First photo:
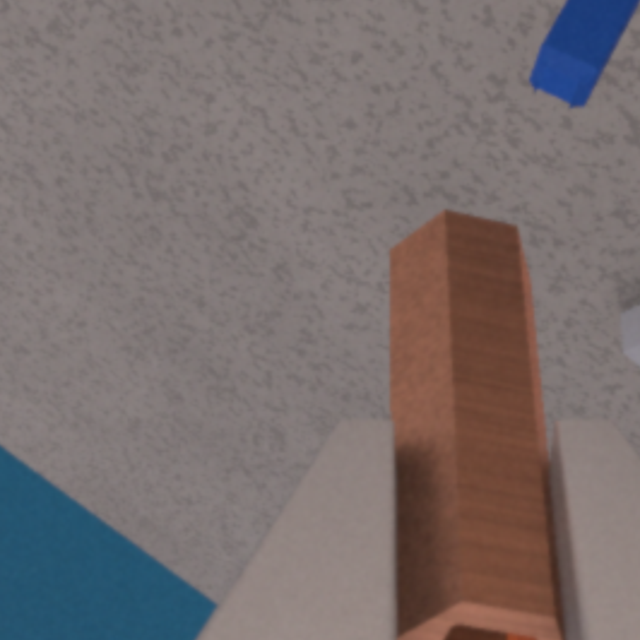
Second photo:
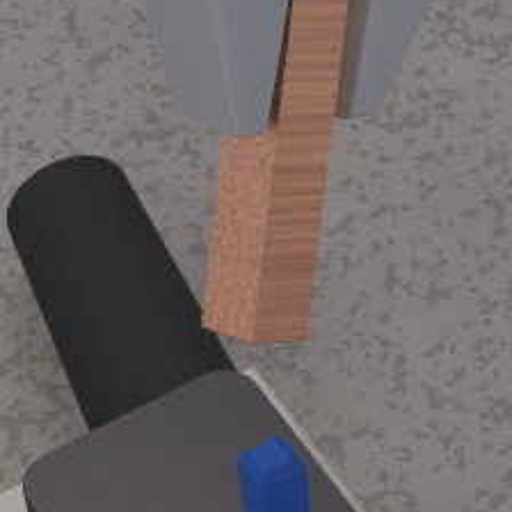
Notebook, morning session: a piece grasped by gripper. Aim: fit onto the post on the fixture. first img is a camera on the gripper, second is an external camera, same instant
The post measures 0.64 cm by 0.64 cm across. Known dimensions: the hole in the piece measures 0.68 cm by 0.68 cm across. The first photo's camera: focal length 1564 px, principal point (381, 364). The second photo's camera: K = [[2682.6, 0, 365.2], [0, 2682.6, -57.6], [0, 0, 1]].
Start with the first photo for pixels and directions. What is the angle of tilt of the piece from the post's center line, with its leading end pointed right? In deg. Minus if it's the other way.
-20

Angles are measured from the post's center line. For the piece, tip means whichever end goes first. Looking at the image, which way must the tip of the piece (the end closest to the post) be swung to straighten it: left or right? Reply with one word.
right

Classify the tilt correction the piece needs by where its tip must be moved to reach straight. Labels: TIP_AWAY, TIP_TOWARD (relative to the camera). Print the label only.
TIP_TOWARD

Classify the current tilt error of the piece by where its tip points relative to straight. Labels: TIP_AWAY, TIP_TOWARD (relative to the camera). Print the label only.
TIP_AWAY

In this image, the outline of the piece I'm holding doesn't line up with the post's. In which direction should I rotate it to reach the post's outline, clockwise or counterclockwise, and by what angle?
Counterclockwise, 4°.

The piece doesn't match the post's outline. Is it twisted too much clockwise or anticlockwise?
clockwise

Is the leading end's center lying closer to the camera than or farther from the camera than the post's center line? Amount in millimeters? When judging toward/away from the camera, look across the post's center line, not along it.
0.0 mm

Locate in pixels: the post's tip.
(558, 85)

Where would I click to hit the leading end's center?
(460, 263)

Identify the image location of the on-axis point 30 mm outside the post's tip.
(434, 310)

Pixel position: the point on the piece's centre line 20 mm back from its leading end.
(469, 419)

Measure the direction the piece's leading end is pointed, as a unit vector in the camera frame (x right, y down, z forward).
[0.00, -0.71, 0.71]

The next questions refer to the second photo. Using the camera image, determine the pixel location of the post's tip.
(270, 455)

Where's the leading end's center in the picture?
(255, 323)

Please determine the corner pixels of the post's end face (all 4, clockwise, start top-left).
(241, 451), (278, 432), (299, 460), (262, 479)

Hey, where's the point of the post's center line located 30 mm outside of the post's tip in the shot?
(251, 289)

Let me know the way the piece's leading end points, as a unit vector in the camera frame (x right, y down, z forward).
[-0.12, 0.96, 0.23]

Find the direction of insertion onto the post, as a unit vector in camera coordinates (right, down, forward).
[0.05, 0.75, 0.65]

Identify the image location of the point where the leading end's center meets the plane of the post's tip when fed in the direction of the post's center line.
(270, 455)

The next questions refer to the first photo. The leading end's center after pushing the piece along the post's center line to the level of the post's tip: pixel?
(558, 85)
